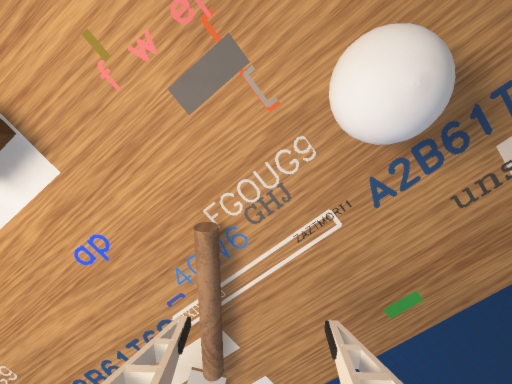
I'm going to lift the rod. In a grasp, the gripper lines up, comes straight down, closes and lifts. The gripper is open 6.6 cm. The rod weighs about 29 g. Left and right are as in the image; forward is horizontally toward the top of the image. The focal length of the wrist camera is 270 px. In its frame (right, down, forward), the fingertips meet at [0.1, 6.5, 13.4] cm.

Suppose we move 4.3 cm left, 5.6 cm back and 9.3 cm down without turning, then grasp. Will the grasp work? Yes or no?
Yes

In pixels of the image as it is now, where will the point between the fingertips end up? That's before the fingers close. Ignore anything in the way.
[210, 294]
